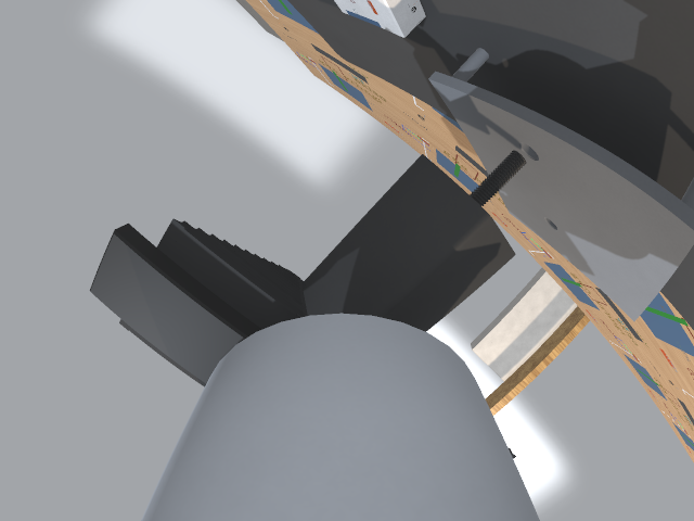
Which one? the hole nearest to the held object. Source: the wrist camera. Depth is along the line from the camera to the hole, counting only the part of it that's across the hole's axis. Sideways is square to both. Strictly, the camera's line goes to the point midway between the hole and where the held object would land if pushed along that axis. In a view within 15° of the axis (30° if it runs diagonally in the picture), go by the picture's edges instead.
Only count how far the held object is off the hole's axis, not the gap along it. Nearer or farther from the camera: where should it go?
nearer
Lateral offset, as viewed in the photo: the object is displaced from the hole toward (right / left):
Left
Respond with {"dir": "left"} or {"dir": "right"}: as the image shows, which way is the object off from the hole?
{"dir": "left"}
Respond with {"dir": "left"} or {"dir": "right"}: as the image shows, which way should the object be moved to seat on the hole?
{"dir": "right"}
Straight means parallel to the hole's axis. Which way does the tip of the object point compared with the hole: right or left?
Right
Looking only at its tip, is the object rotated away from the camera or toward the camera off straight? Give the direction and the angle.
Toward the camera, 3.6°
